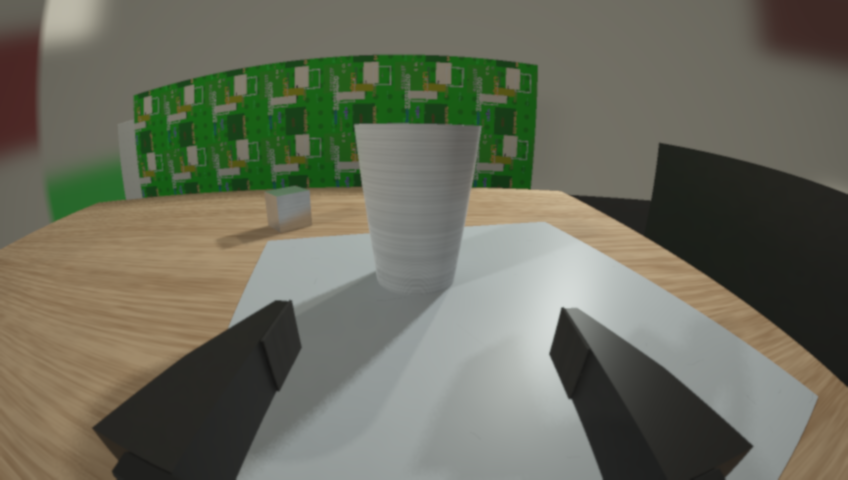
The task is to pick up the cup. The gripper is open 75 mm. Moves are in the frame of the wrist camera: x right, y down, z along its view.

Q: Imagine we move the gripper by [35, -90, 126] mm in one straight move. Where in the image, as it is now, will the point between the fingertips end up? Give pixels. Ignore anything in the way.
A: [476, 144]

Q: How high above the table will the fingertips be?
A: 92 mm

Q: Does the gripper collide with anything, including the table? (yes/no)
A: yes
